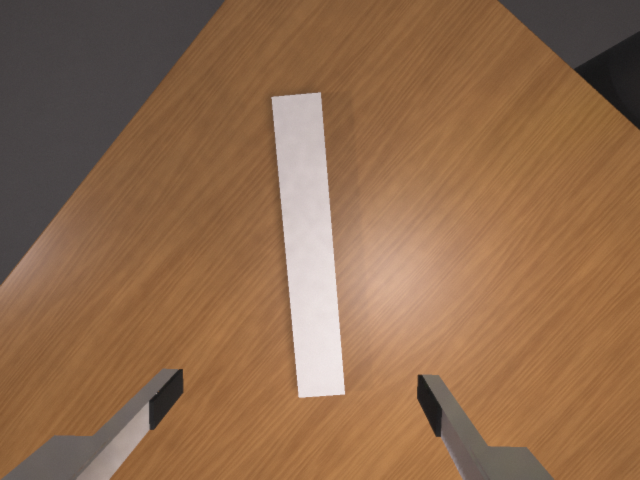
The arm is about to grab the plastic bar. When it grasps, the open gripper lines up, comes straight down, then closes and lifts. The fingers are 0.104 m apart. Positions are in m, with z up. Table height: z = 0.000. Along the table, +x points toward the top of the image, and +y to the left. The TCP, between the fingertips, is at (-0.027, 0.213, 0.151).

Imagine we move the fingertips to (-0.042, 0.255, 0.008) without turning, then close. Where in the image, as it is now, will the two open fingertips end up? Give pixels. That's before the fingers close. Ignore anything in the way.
(202, 316) and (323, 319)

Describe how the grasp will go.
A finger hits the plastic bar on the way in.

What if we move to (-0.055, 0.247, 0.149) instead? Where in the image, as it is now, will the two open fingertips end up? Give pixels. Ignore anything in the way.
(115, 435) and (340, 441)

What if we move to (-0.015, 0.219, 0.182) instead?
(131, 385) and (421, 392)
